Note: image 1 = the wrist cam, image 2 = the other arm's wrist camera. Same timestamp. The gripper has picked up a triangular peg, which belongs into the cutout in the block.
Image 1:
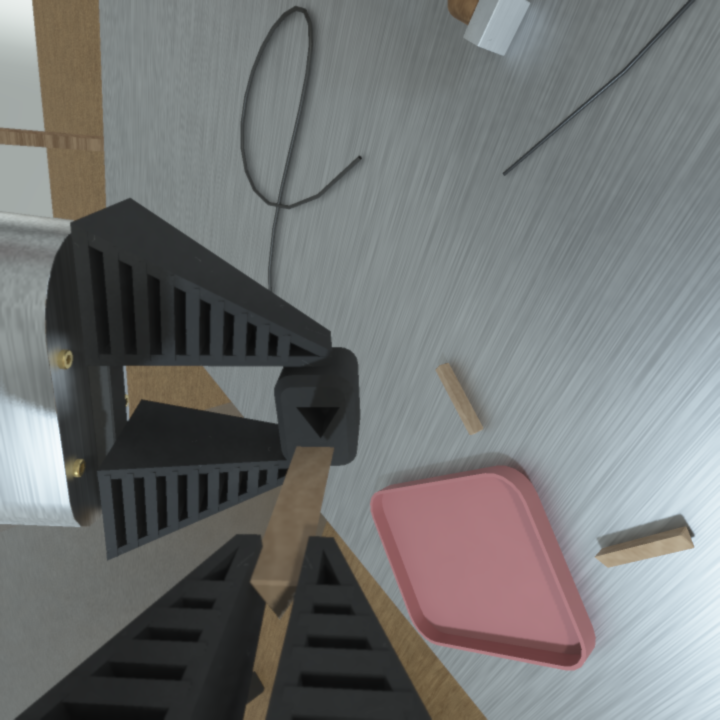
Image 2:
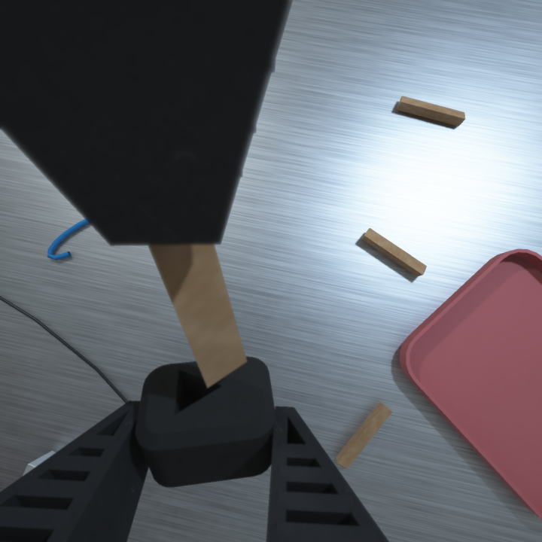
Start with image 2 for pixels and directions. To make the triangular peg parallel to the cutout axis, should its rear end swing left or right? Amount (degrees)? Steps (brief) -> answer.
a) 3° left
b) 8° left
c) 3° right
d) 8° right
Tip at (221, 367)
30 mm back along its center line: (185, 264)
If it were straight, that would be at (209, 262)
The difference has a component of 24.4 px left
At about 5.67 px/mm, that's 24.4 / 5.67 = 4.3 mm
Its rear end leans asin(4.3 / 30) = 8° that way, so its tip points right
So: d
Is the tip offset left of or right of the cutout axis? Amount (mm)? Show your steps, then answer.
Tip at (221, 367), cutout at (192, 389)
Gap along the axis ≈ 7.5 mm
Pushed straight in, it lands at (223, 387)
Its miss has a component of 31.9 px right
Scale that way ≈ 4.24 px/mm
Offset = 31.9 / 4.24 = 7.5 mm
So: right, 7.5 mm
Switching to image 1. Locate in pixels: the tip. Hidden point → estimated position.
(316, 455)
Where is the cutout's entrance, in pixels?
(318, 417)
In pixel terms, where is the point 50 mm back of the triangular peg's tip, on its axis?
(277, 594)
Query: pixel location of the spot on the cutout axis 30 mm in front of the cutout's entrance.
(301, 490)
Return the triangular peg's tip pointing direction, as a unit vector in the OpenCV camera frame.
[0.05, -0.31, 0.95]
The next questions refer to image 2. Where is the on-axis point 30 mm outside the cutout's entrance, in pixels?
(172, 295)
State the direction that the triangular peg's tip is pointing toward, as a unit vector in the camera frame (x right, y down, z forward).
[0.13, 0.78, 0.61]
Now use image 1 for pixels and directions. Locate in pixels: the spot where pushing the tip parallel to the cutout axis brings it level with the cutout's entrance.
(319, 439)
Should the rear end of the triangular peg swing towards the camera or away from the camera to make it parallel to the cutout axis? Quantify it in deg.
away, 8°
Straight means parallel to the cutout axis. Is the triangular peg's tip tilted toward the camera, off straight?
No.
